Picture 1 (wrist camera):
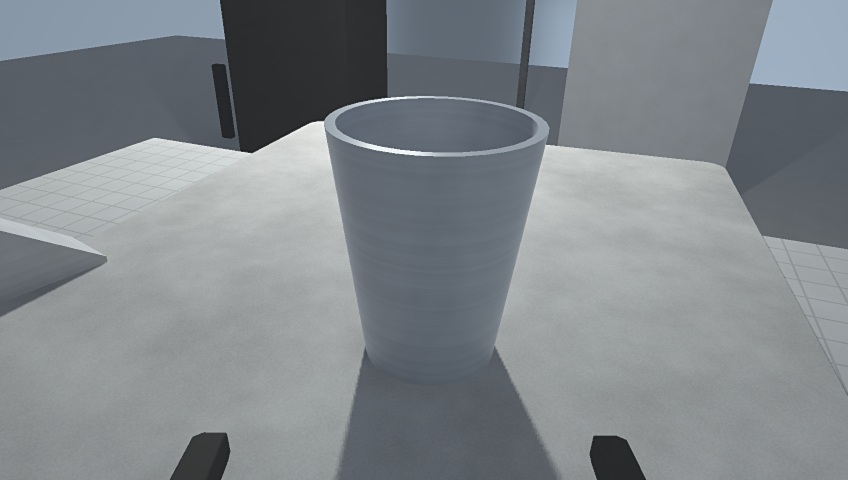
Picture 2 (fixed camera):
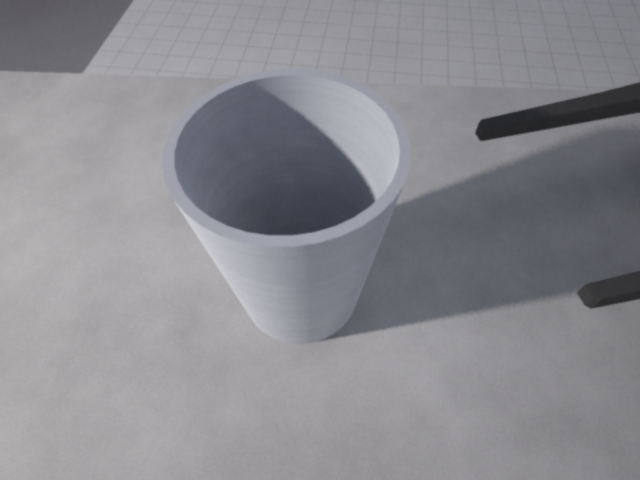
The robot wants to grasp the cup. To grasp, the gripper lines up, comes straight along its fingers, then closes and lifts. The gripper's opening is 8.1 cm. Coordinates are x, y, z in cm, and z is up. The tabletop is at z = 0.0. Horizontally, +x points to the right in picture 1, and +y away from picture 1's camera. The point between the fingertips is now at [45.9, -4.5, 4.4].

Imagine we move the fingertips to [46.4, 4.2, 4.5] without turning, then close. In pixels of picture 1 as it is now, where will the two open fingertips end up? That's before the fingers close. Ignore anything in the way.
[317, 252] and [540, 255]

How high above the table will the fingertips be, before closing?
4.5 cm

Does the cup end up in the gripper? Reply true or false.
true
